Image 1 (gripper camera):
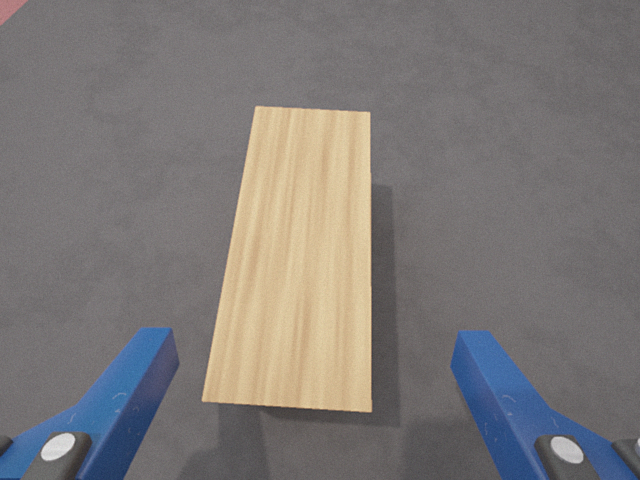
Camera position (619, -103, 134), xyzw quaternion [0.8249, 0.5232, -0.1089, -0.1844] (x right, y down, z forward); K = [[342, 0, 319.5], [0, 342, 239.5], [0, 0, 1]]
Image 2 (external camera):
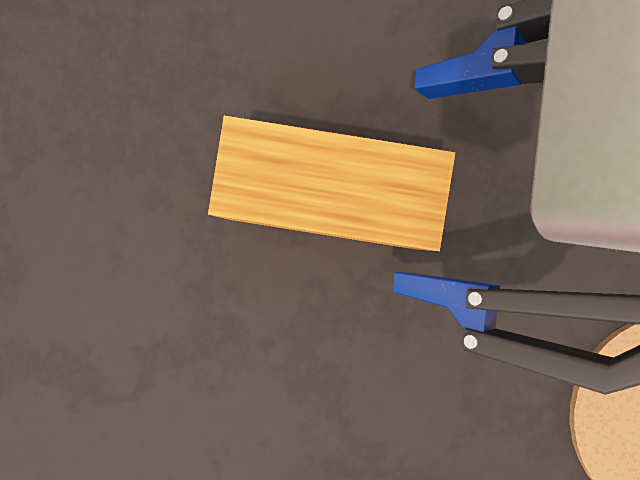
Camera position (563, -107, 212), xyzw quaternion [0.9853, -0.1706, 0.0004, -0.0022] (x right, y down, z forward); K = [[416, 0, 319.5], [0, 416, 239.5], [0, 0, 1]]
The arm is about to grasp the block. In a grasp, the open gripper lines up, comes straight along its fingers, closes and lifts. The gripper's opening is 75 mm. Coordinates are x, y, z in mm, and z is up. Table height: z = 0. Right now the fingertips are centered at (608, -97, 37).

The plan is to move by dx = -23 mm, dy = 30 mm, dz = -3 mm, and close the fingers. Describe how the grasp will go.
A finger hits the block on the way in.

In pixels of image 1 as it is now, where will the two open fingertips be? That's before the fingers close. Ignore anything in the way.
(253, 239) and (486, 241)

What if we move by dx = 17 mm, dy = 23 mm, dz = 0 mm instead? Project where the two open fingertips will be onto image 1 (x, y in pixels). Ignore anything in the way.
(278, 368) and (561, 371)

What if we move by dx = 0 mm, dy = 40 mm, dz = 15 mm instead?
(311, 267) and (607, 271)

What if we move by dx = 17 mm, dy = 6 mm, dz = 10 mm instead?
(205, 398) and (533, 401)

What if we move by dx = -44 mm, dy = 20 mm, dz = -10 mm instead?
(208, 209) and (420, 211)

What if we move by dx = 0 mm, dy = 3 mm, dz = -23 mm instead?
(210, 352) and (435, 354)

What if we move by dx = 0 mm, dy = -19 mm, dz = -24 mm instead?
(146, 382) and (378, 384)

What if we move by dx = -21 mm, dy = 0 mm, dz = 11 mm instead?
(138, 265) and (422, 268)
